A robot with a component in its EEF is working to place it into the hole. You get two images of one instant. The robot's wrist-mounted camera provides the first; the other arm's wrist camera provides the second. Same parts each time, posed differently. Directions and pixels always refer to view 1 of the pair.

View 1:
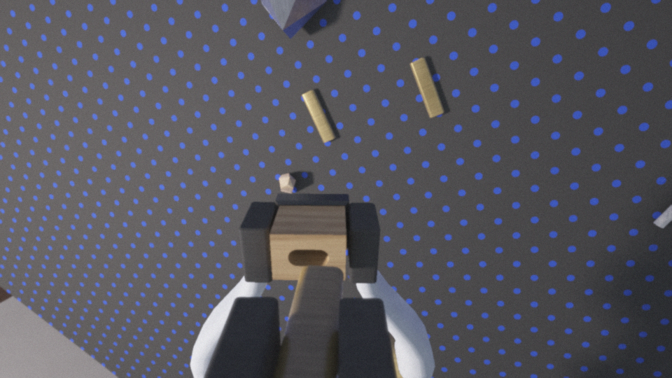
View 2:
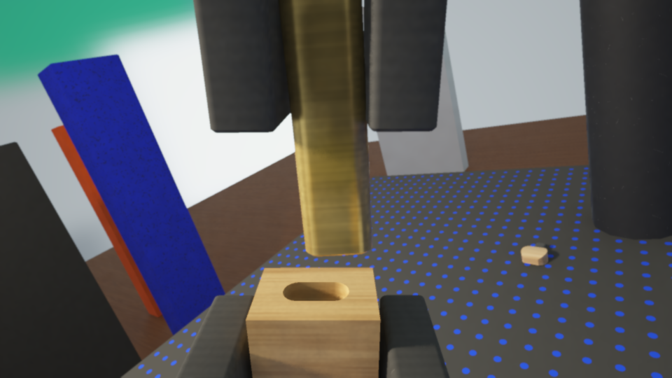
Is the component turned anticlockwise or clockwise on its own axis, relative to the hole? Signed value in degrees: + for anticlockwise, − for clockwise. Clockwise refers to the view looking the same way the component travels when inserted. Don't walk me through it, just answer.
-0.2
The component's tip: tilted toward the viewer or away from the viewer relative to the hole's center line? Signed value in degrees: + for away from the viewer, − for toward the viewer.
+0.6
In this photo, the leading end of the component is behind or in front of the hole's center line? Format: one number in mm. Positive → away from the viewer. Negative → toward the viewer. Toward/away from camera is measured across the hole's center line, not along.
-0.9
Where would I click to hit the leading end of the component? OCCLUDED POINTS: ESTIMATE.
[322, 273]
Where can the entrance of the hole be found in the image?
[308, 258]
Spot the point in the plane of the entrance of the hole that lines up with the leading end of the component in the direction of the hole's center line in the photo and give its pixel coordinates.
[323, 256]

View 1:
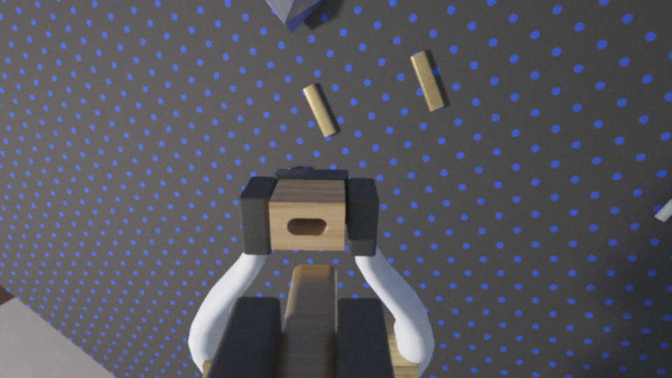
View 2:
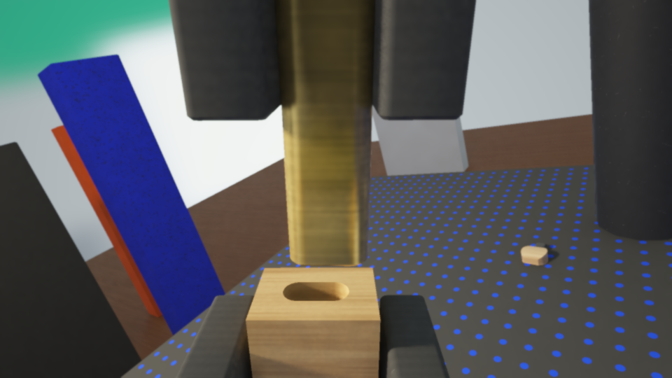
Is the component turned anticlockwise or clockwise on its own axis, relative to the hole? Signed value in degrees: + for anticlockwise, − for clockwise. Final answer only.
0.0
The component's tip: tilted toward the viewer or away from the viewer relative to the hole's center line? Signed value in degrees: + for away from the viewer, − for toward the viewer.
-1.1
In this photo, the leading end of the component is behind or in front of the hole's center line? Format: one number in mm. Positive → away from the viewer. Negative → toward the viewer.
+7.3
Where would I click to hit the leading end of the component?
[315, 272]
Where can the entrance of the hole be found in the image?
[307, 227]
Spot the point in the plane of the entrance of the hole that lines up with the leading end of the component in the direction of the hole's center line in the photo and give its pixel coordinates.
[317, 250]

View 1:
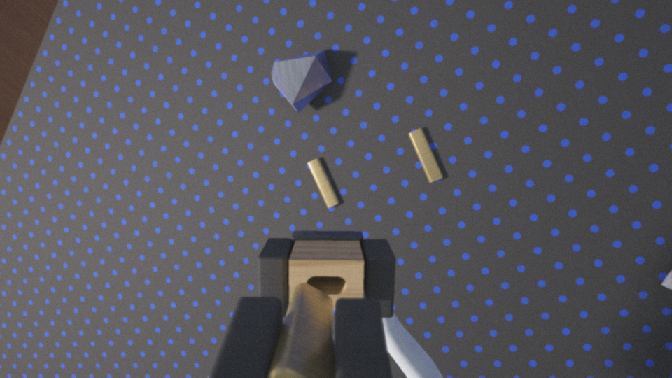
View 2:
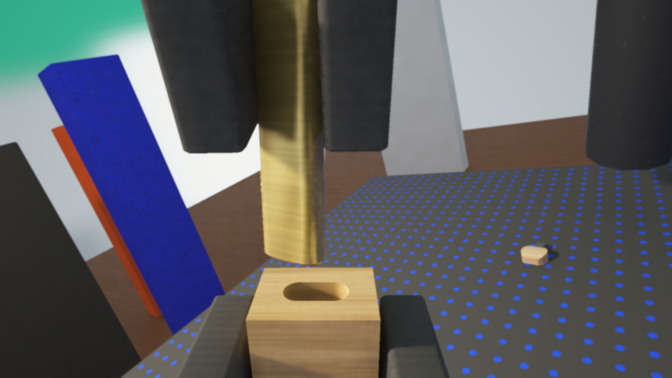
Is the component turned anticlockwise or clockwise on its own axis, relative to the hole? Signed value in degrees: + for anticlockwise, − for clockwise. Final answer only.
-29.3
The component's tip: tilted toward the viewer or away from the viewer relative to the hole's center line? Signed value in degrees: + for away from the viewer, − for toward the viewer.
+5.9
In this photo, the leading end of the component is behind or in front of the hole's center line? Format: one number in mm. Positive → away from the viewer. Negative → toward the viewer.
+0.5
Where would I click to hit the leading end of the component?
[313, 297]
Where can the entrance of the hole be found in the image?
[326, 285]
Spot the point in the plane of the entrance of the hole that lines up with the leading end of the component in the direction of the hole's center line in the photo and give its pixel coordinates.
[314, 286]

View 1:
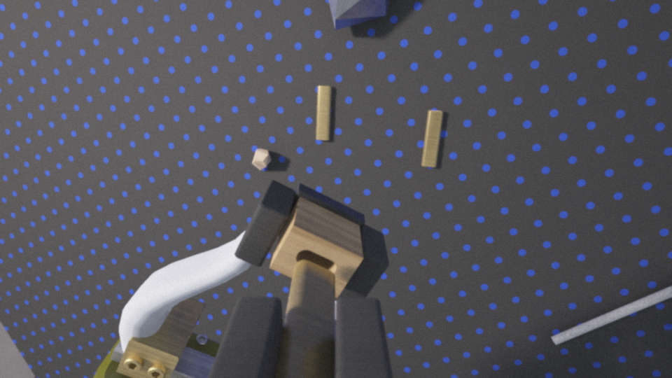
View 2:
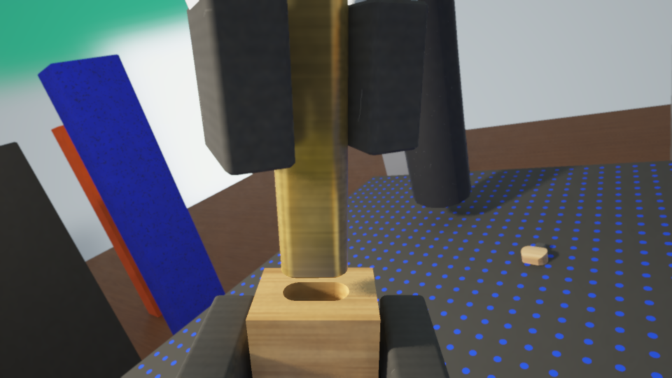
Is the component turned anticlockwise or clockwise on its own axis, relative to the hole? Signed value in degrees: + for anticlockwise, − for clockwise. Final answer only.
0.0
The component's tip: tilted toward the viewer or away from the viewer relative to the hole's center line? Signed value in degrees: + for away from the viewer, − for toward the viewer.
0.0
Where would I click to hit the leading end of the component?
[315, 272]
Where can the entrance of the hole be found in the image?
[316, 263]
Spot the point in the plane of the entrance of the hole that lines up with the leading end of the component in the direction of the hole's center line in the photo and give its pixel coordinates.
[315, 263]
